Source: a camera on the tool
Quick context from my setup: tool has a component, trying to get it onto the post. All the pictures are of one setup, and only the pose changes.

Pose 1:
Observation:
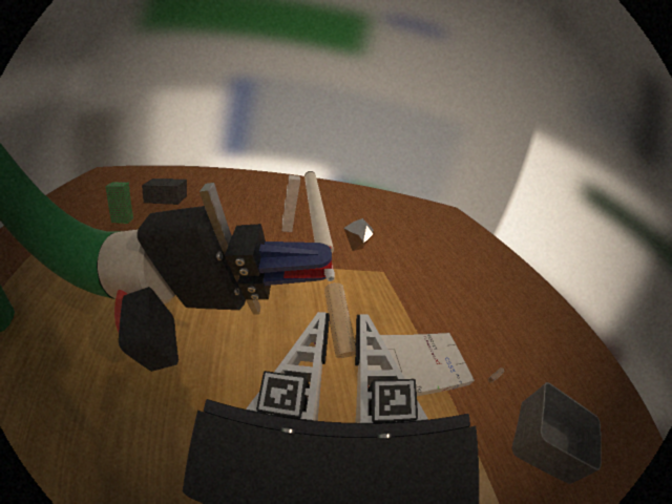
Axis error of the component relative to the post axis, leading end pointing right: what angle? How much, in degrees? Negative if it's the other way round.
+1

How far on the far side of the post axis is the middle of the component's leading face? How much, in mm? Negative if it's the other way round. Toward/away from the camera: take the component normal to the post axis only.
-4.1

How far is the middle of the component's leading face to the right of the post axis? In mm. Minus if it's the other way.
+0.6

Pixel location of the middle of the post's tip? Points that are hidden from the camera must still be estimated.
(330, 278)

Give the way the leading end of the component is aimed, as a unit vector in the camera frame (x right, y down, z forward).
[-0.16, -0.76, 0.62]

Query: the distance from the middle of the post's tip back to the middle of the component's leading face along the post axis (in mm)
9.6

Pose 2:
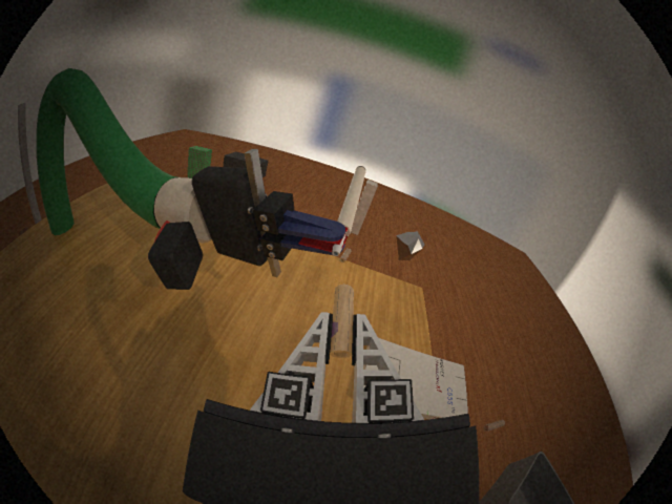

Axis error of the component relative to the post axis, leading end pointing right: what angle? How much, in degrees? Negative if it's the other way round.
-8

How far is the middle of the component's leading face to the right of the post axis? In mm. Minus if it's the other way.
+10.2

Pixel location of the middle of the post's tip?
(335, 253)

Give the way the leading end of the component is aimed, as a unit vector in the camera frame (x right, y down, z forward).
[0.06, -0.70, 0.71]

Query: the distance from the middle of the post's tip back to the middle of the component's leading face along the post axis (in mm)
26.2

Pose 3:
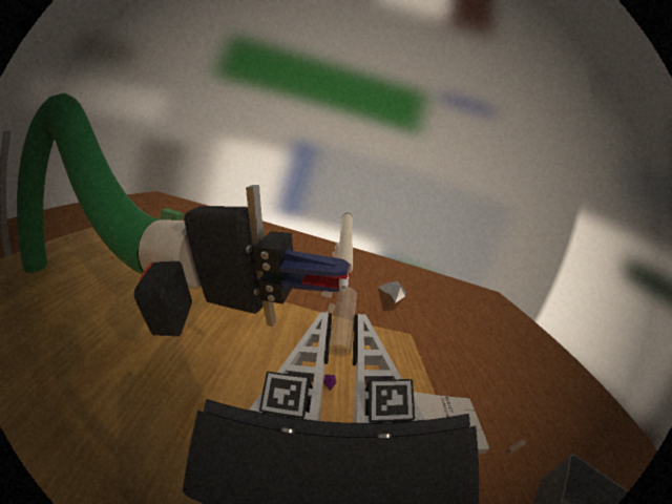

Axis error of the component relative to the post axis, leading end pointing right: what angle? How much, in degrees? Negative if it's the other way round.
+4

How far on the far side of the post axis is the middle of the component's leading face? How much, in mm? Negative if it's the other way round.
-4.6

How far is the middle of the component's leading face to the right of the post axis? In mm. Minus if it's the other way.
+2.4

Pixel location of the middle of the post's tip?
(343, 288)

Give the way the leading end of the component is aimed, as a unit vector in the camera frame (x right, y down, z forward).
[0.13, -0.56, 0.82]

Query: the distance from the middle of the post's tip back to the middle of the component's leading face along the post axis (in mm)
11.2

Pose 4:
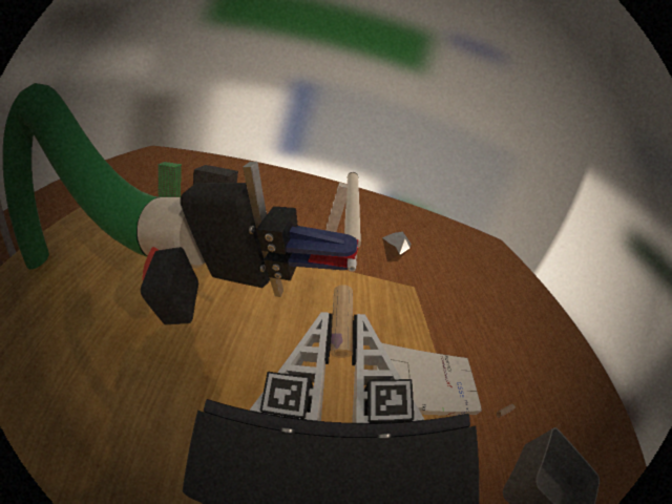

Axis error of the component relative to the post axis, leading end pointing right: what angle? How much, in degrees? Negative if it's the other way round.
-1

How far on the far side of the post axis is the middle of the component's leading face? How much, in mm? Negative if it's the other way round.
+0.3

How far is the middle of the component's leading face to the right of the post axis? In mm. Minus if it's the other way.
-4.4

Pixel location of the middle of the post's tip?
(351, 268)

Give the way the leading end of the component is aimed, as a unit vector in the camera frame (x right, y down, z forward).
[0.04, -0.67, 0.74]

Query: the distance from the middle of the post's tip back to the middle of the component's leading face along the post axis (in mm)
16.3

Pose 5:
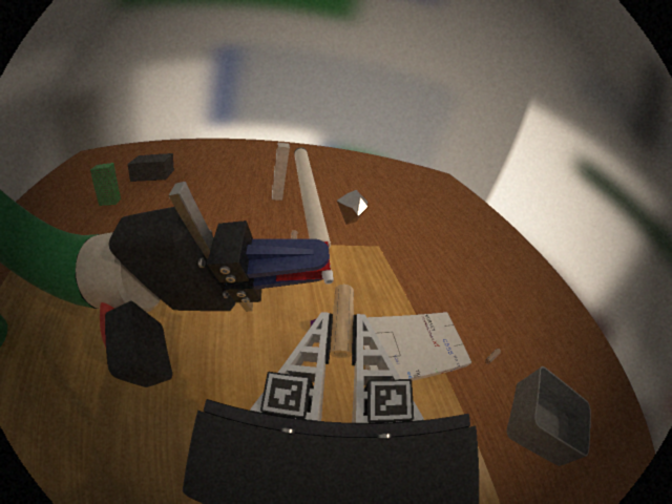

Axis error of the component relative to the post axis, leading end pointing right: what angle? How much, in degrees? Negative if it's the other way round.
+15

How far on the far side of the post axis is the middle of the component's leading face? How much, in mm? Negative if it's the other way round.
+9.6

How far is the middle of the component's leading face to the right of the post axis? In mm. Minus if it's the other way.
+6.7

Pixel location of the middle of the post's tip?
(329, 281)

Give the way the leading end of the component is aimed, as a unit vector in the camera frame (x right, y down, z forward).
[0.06, -0.70, 0.71]

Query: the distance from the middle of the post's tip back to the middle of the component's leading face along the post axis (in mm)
1.6

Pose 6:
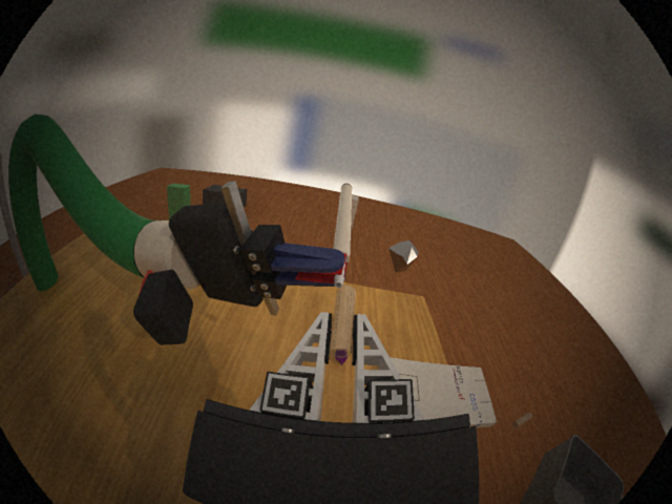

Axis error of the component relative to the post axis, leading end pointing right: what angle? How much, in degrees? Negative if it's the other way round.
+2

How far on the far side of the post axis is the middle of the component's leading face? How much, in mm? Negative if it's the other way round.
-0.6

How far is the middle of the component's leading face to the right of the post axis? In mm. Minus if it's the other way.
+4.3

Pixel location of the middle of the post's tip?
(338, 285)

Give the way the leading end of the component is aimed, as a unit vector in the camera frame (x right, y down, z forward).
[0.10, -0.65, 0.75]

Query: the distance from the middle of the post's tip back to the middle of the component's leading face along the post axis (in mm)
4.4

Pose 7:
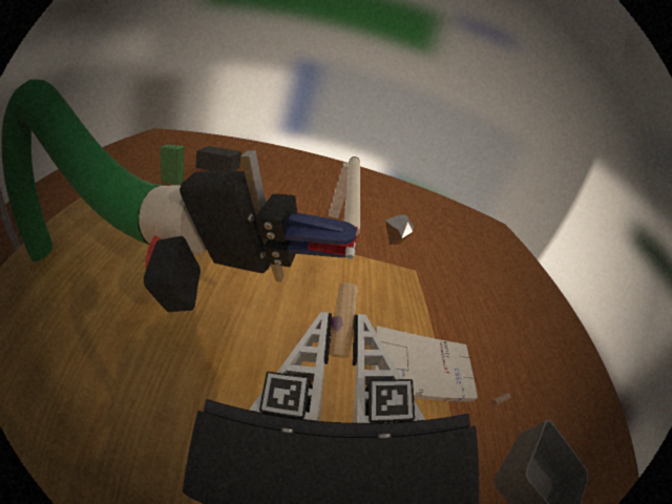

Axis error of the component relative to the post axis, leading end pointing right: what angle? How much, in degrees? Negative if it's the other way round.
+4

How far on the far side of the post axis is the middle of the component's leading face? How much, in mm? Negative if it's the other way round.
-1.5

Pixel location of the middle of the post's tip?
(350, 257)

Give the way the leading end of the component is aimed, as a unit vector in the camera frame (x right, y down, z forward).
[0.14, -0.82, 0.55]

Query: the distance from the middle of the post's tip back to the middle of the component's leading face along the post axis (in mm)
22.3

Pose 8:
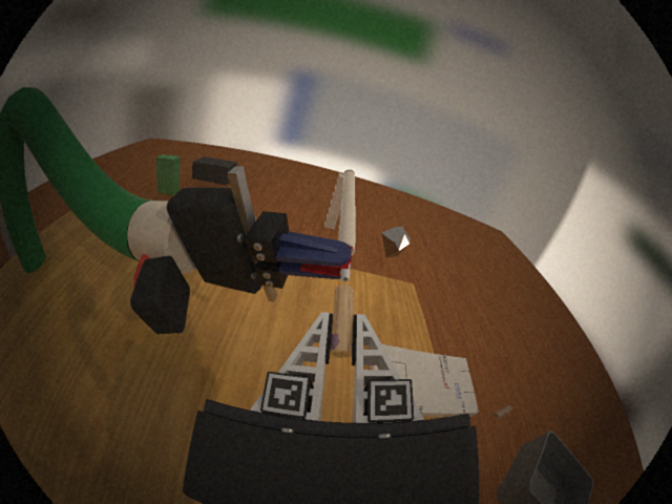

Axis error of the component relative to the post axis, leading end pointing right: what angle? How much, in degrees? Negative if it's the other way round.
0

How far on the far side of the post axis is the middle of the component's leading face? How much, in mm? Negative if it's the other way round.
0.0

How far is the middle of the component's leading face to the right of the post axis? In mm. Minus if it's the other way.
0.0

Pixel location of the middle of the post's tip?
(344, 279)

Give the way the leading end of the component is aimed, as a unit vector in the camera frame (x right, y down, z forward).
[0.06, -0.70, 0.71]

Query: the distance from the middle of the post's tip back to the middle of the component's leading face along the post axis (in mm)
7.3
